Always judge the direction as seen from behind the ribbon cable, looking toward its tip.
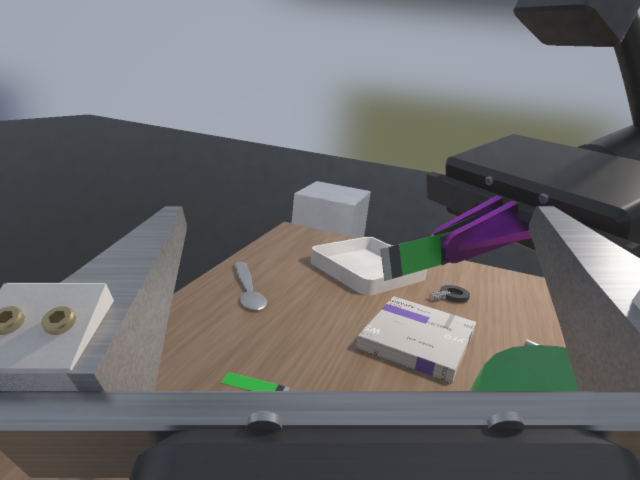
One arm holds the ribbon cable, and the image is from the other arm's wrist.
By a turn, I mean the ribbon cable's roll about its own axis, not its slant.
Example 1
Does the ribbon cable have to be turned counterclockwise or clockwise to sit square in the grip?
counterclockwise
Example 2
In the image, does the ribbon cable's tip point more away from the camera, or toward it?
toward
